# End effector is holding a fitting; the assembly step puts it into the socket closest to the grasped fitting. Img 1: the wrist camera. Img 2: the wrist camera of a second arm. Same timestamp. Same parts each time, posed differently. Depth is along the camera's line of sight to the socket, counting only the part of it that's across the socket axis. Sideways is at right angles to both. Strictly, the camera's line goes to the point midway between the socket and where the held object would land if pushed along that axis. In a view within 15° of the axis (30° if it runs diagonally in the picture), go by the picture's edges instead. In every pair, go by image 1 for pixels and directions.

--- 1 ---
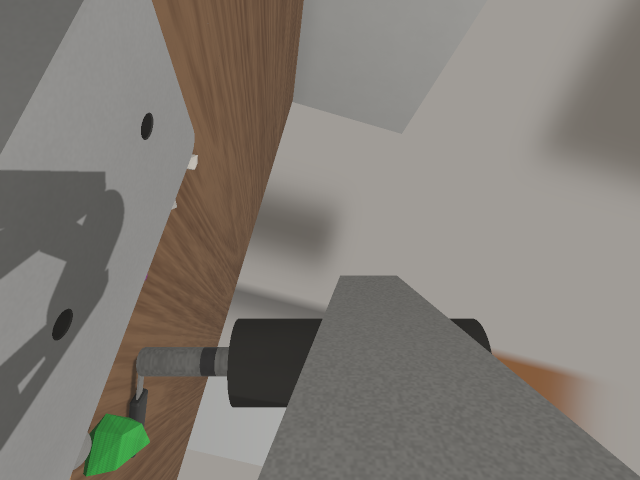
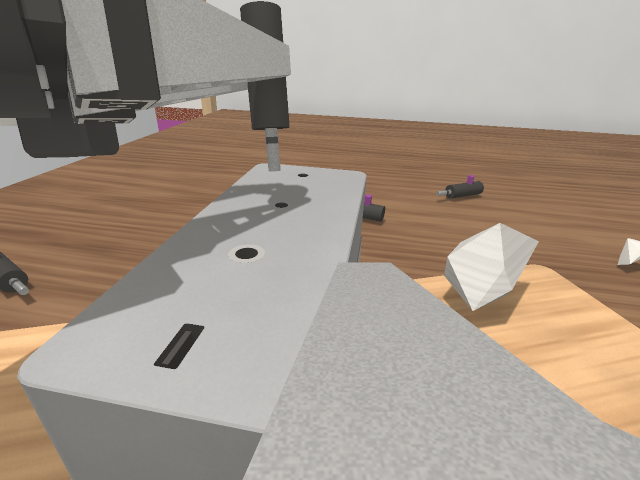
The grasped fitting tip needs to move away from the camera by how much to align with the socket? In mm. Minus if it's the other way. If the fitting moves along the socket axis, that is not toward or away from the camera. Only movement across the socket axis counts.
1.4
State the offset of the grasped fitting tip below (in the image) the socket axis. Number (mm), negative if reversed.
2.6
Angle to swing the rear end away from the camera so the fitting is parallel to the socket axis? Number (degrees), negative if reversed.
9
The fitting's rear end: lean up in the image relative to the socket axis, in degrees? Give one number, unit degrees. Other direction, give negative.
13
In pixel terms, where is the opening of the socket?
[62, 324]

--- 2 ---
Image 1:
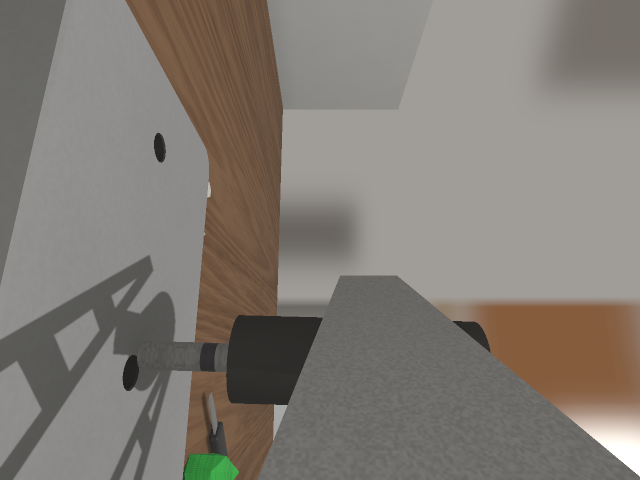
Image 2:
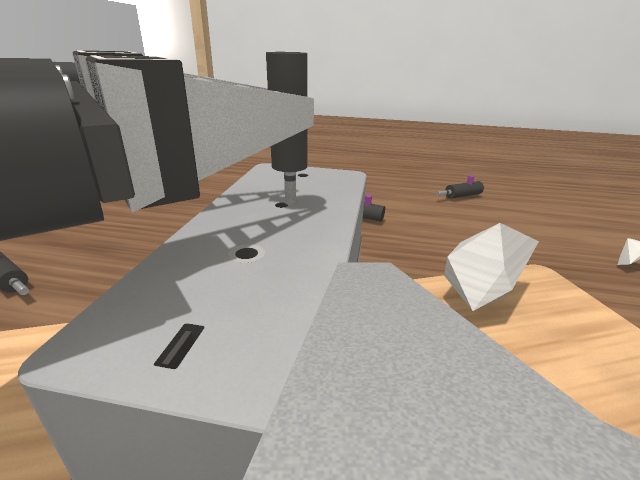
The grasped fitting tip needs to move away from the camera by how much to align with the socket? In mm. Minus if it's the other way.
-3.1
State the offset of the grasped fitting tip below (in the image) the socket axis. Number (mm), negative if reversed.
-2.7
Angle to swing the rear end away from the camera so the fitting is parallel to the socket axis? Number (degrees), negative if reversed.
1
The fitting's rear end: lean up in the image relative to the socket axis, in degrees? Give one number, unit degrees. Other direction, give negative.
-2
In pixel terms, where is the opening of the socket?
[131, 372]

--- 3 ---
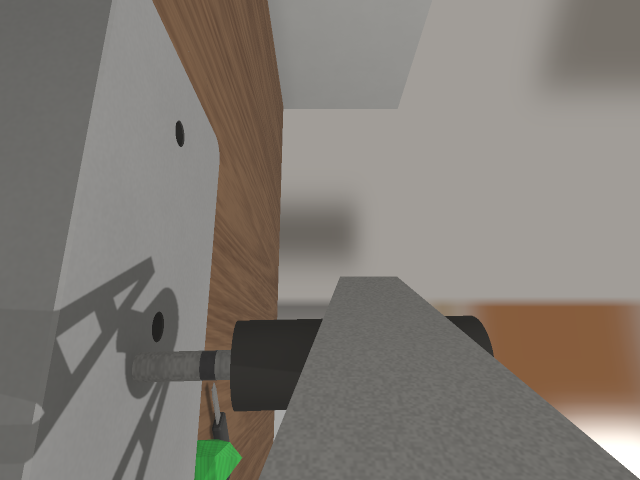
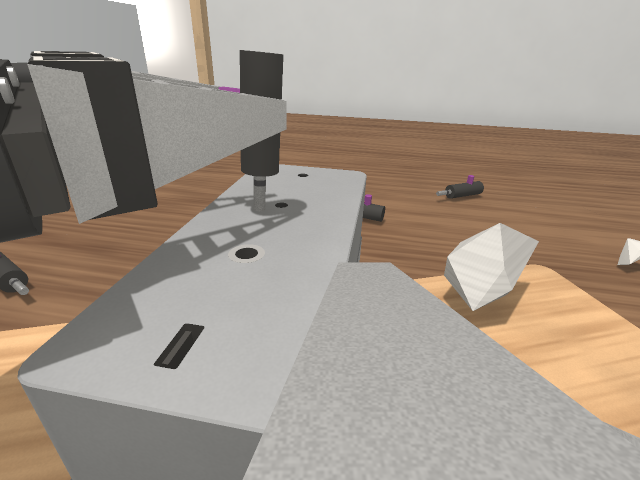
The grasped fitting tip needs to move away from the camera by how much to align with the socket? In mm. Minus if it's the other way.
7.1
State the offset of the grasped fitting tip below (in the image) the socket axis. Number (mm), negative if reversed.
6.5
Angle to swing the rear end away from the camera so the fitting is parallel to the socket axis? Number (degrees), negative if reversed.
-3
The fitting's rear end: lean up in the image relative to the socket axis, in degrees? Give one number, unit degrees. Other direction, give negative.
1
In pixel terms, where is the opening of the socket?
[158, 326]

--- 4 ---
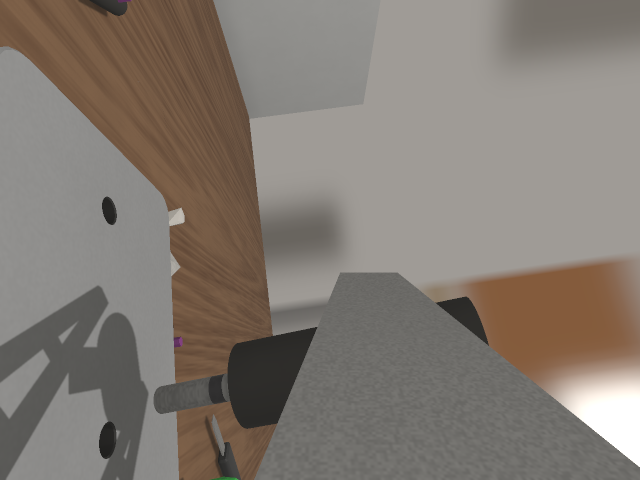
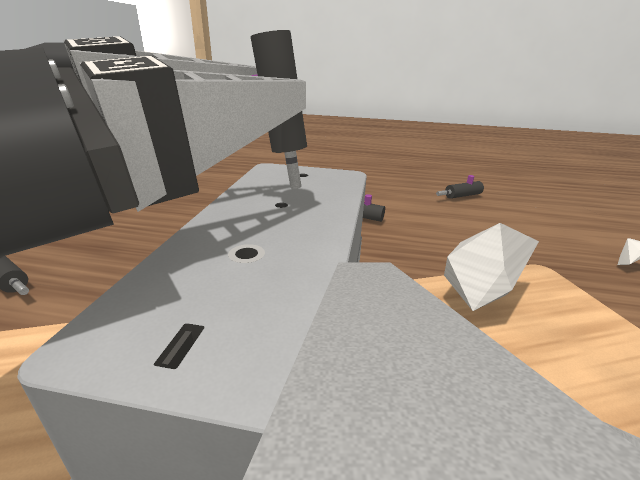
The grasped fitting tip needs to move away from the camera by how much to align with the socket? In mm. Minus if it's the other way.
-4.6
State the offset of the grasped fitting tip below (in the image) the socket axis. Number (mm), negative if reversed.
-4.8
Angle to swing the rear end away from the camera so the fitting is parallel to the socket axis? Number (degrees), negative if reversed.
10
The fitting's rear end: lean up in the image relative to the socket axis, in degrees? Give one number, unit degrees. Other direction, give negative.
2
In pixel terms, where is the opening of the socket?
[108, 439]

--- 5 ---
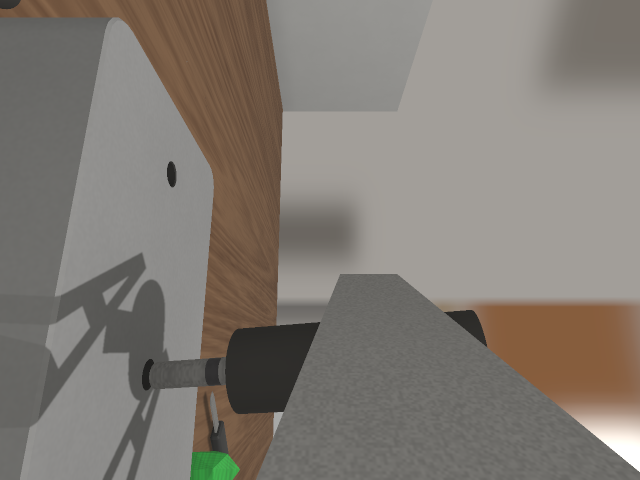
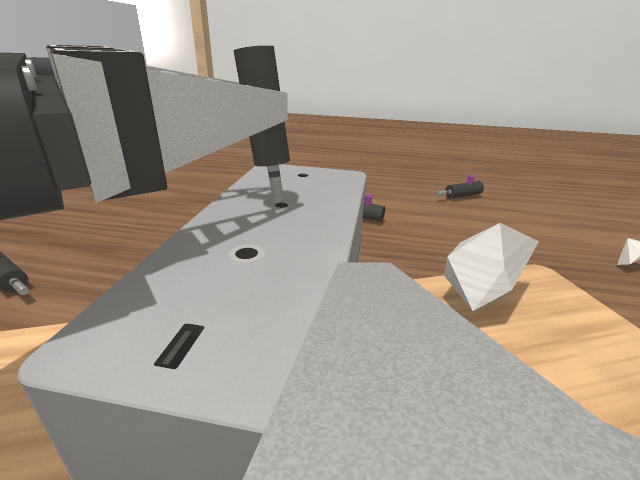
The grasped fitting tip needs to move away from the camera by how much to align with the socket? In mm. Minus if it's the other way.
1.1
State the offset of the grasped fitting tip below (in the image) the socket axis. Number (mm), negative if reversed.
0.2
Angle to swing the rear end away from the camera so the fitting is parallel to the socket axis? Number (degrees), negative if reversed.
9
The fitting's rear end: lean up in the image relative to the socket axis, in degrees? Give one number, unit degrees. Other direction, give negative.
3
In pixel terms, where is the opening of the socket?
[148, 374]
